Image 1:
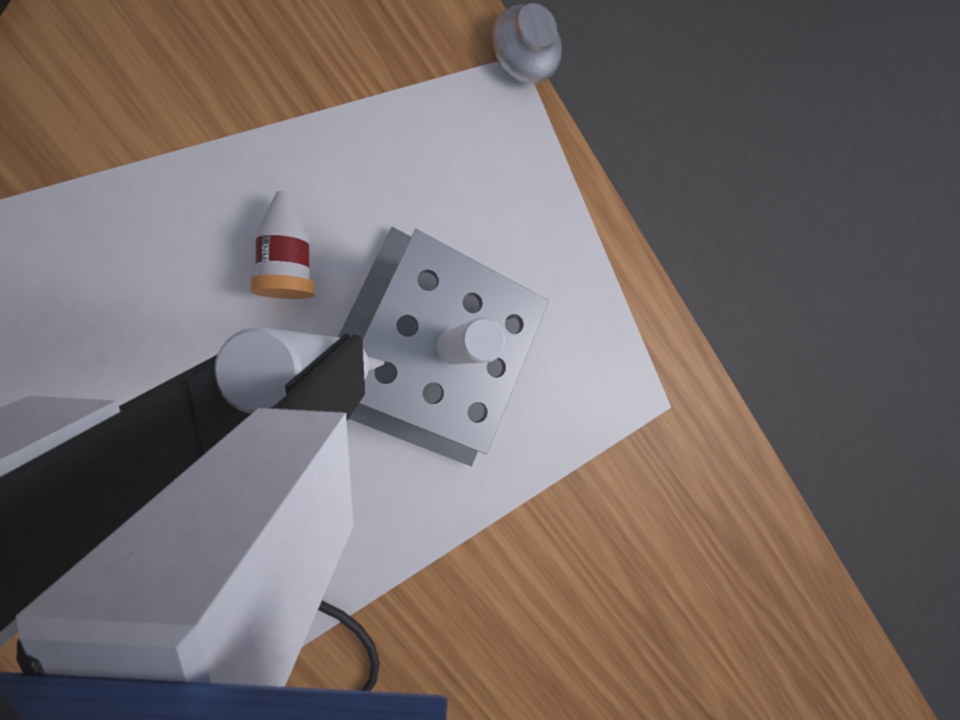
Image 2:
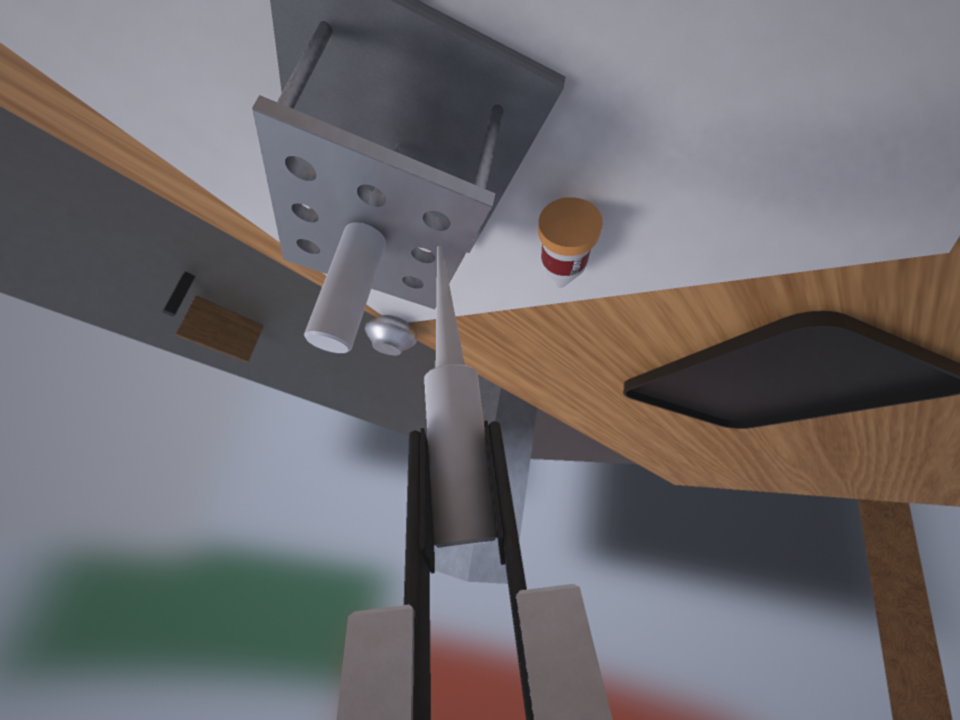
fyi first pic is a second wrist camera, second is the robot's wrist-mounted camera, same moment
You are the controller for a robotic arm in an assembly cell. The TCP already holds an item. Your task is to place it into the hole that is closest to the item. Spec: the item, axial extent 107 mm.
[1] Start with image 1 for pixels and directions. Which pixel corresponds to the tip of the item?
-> (382, 362)
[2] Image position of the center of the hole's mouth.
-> (385, 372)
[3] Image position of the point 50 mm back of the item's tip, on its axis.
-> (347, 364)
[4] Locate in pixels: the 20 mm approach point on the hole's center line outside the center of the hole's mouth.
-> (389, 373)
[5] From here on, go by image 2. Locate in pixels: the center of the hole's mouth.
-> (436, 221)
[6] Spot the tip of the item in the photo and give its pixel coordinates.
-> (439, 247)
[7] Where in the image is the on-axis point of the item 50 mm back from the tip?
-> (449, 361)
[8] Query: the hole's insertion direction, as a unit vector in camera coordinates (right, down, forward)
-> [0.18, -0.91, 0.37]
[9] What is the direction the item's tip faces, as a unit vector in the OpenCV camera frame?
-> [-0.11, -0.90, 0.43]
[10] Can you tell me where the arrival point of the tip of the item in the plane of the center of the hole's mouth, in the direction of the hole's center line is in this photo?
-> (444, 230)
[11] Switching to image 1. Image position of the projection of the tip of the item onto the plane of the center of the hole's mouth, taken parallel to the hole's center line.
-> (380, 363)
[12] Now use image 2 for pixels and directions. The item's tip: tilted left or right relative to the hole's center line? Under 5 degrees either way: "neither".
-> left
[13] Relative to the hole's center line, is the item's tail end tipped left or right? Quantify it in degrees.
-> right, 15 degrees
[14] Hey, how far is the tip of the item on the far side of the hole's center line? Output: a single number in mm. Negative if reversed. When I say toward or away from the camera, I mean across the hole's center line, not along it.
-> 3.7
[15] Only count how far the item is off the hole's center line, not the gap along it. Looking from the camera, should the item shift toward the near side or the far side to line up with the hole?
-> Near side
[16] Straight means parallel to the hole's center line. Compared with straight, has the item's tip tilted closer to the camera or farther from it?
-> Farther from the camera.
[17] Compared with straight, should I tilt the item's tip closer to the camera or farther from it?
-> Closer to the camera.
